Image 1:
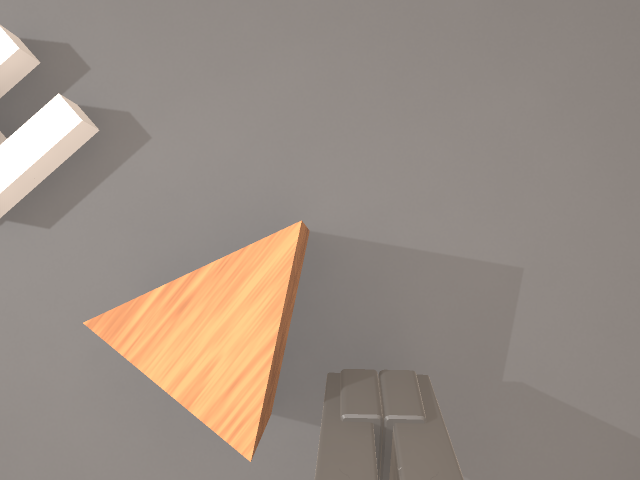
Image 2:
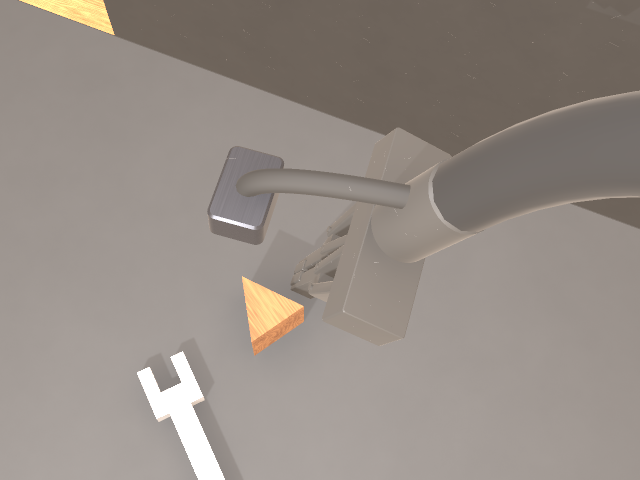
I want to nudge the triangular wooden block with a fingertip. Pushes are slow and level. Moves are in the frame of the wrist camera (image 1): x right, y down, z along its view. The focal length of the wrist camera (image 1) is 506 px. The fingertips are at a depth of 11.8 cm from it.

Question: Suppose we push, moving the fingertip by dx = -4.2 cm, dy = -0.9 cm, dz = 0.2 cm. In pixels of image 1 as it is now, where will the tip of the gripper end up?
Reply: (198, 362)

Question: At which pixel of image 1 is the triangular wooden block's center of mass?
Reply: (228, 324)

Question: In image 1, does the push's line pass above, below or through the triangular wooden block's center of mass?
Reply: Below it

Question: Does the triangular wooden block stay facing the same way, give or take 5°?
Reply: No

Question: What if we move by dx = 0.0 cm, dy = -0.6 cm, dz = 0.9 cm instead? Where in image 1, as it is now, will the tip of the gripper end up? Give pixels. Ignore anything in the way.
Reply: (372, 369)
